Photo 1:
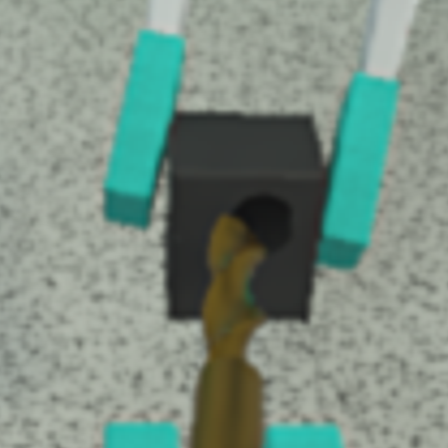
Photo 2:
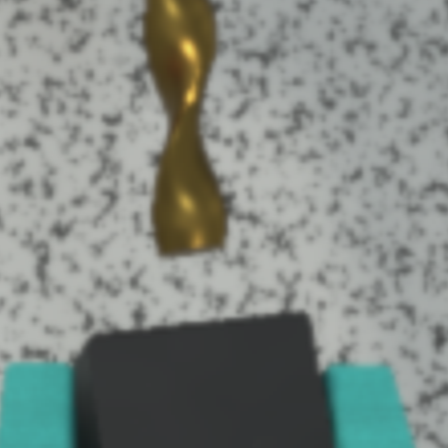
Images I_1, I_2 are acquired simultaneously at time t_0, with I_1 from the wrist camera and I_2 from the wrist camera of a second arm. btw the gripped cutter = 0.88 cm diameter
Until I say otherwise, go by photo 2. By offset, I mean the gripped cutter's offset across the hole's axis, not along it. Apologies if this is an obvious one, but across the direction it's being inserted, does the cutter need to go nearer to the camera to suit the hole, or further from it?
further
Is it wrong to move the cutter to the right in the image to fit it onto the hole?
Yes
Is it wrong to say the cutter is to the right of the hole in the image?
No
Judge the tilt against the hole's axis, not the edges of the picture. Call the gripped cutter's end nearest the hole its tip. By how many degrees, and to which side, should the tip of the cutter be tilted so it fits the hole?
6° to the right
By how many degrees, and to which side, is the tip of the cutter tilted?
6° to the left
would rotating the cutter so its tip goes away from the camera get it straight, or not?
no
